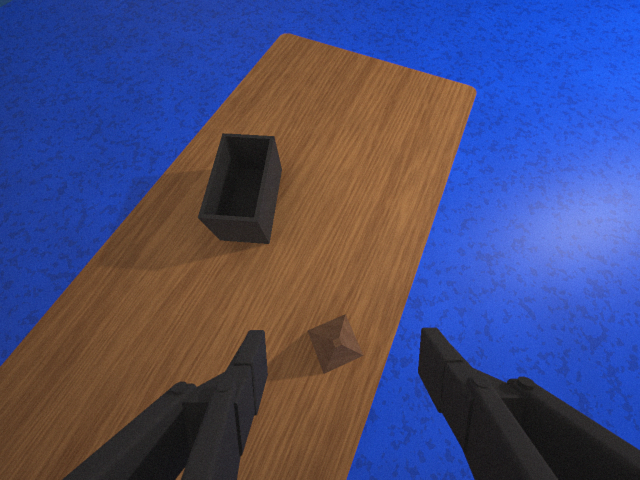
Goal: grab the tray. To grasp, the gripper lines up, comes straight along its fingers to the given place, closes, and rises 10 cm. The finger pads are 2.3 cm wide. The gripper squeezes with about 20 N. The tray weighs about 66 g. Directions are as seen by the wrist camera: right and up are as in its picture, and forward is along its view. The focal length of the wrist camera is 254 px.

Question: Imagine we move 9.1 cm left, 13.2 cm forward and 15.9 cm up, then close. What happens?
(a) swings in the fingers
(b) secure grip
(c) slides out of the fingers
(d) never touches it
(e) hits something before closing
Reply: b

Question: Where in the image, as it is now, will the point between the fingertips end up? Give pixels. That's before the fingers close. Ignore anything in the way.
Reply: [240, 135]

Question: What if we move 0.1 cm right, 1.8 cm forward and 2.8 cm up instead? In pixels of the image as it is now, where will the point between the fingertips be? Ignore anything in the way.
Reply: [340, 286]

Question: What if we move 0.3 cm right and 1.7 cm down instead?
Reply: [348, 386]

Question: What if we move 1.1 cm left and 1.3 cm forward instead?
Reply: [319, 341]

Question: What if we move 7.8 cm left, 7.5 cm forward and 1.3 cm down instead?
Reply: [233, 326]

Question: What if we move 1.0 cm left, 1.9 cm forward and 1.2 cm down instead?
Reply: [322, 359]

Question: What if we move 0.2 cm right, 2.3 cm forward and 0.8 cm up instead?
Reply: [342, 320]

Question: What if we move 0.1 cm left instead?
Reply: [341, 352]

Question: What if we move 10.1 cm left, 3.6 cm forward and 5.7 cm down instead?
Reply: [176, 417]
